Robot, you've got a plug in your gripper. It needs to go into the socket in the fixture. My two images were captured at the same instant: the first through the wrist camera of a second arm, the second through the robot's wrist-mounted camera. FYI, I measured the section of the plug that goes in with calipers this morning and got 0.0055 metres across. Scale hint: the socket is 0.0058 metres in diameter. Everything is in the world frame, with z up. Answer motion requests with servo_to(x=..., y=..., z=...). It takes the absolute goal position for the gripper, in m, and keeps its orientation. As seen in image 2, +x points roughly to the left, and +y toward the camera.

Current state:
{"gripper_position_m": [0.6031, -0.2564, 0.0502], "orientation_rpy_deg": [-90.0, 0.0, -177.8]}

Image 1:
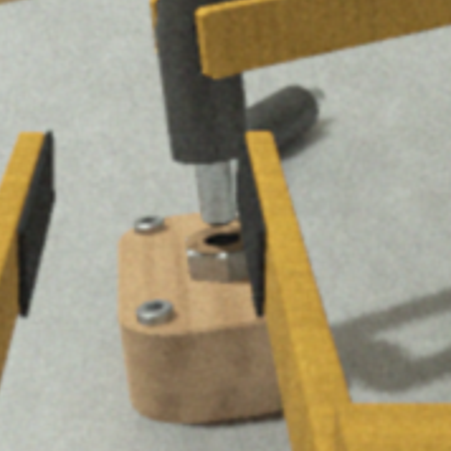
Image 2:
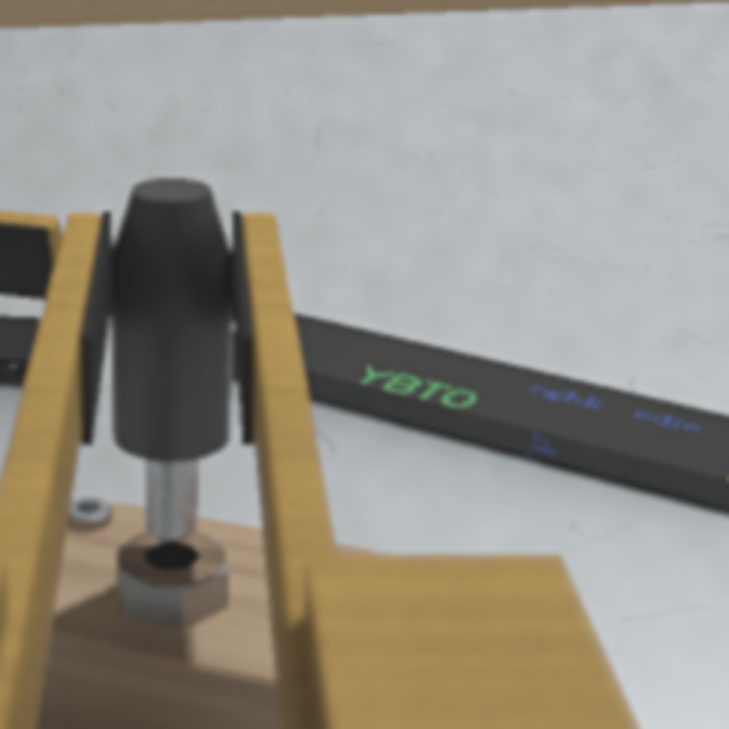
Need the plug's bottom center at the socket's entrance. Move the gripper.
servo_to(x=0.6031, y=-0.2564, z=0.0474)
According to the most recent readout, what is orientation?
[-90.0, 0.0, -177.8]
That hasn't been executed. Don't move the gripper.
servo_to(x=0.6031, y=-0.2564, z=0.0502)
